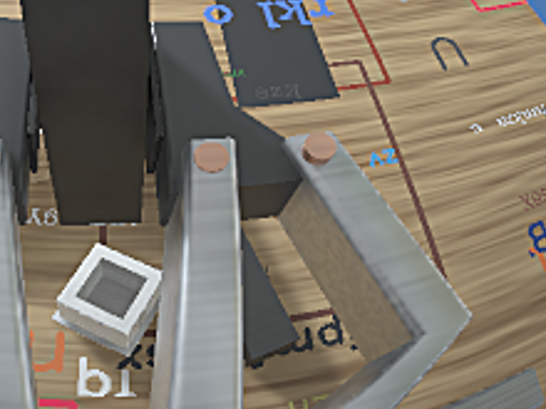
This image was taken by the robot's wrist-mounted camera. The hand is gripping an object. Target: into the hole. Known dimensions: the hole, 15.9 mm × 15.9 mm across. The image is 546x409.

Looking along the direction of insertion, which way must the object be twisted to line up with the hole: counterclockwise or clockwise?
clockwise
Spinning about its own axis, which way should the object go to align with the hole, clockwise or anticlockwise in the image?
It should go clockwise.
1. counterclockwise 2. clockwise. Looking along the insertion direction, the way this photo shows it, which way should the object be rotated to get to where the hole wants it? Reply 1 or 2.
2
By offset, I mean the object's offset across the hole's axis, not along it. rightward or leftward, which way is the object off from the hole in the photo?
leftward
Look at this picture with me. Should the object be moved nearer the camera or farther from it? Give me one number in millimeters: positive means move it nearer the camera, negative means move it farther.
-2.1 mm
